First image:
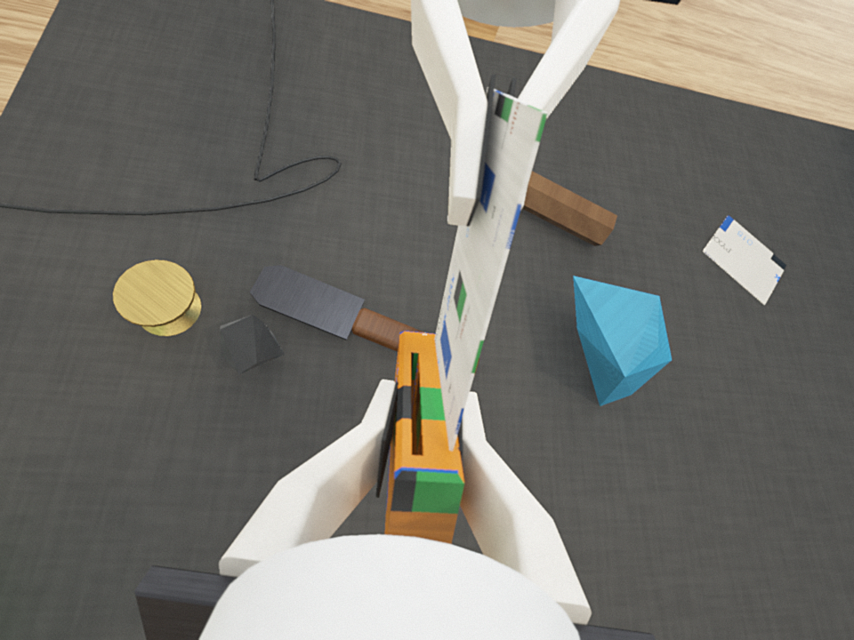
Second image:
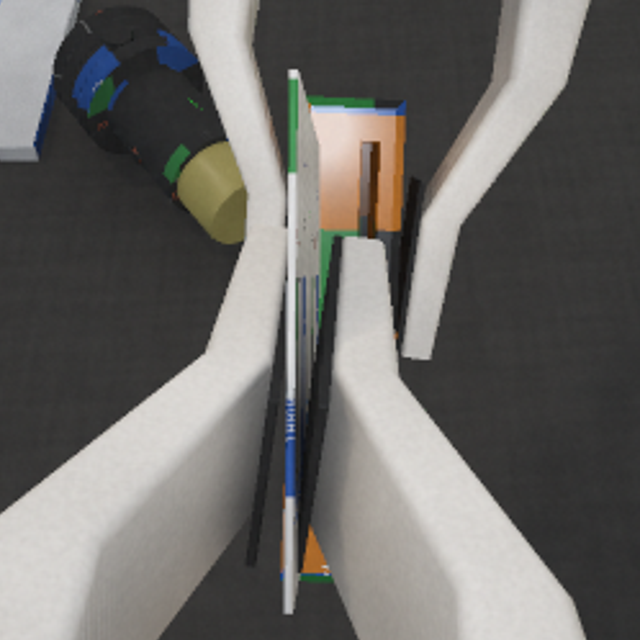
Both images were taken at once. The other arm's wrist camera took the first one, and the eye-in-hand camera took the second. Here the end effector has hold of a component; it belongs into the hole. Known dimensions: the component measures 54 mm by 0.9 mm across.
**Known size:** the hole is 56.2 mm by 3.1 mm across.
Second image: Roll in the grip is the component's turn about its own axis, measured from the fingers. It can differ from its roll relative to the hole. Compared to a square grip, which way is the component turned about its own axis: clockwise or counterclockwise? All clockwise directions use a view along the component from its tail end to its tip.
Counterclockwise

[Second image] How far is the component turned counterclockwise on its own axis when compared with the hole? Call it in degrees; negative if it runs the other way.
+2.3

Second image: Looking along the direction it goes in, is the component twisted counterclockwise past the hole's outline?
Yes.

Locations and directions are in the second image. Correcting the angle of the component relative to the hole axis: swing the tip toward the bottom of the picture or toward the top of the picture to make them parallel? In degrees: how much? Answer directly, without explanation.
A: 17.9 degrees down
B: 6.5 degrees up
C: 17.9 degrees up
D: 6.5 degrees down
B

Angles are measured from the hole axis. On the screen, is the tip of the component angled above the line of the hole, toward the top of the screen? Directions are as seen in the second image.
No

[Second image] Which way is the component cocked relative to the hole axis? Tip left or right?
Right

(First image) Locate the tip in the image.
[442, 386]

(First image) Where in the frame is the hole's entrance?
[416, 394]

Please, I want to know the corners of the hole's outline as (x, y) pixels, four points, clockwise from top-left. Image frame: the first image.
[410, 351], [418, 352], [423, 455], [411, 454]

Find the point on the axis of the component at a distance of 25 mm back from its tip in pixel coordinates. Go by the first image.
[457, 322]

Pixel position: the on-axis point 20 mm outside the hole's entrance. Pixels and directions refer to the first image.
[423, 340]

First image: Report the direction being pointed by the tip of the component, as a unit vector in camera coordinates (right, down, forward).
[-0.17, 0.84, 0.51]

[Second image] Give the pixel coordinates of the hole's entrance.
[364, 305]

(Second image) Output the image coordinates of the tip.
[316, 307]

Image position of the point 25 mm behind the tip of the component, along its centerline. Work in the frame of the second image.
[311, 312]

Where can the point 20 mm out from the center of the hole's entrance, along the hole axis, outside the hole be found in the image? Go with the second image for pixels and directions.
[368, 324]

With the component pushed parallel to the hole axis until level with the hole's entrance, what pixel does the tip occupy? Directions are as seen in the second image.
[316, 304]

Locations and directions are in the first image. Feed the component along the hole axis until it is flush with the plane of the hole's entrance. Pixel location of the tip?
[440, 396]
